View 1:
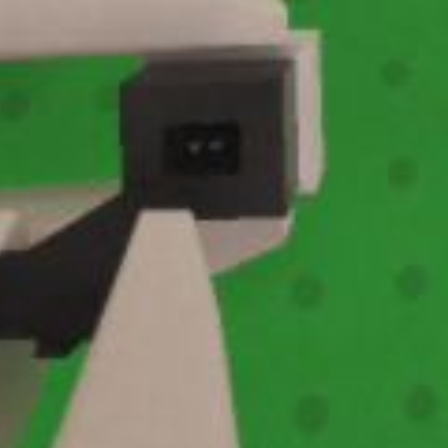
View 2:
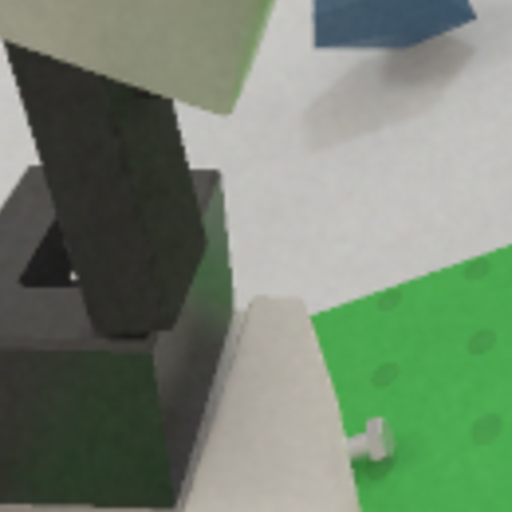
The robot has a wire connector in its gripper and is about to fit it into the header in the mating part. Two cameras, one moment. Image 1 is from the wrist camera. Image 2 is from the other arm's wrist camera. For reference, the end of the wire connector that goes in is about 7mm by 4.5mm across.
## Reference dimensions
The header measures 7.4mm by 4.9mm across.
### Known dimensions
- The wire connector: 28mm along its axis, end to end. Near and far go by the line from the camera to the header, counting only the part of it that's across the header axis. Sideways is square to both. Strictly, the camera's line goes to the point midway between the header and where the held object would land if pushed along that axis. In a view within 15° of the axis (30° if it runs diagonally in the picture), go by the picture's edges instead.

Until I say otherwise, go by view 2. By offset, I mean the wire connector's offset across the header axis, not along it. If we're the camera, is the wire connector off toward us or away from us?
toward us
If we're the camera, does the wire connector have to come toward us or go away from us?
away from us
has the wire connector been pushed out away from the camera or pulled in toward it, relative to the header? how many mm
pulled in toward the camera, 5.9 mm
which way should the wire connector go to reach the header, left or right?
left
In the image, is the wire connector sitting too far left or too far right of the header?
Right
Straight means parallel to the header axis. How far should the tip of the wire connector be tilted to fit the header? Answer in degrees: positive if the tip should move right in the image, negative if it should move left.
-6°
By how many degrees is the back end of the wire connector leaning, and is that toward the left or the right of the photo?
6°, toward the left.
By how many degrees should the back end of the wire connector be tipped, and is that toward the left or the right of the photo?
6°, toward the right.
